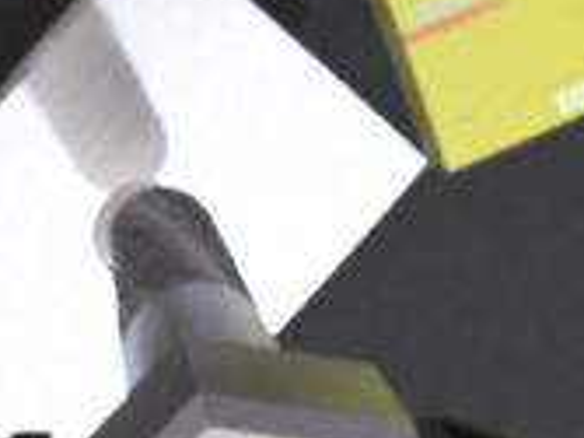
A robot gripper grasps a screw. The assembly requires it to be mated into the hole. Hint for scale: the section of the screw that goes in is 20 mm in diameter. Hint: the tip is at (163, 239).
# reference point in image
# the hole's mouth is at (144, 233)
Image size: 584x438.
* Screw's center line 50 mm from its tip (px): (188, 323)
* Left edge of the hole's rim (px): (90, 233)
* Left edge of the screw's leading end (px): (111, 239)
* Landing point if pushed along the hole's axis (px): (152, 202)

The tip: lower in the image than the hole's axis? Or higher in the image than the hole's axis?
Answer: Higher

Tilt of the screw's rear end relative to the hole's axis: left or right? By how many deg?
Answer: 0°

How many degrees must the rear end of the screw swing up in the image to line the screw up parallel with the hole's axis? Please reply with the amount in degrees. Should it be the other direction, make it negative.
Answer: 0
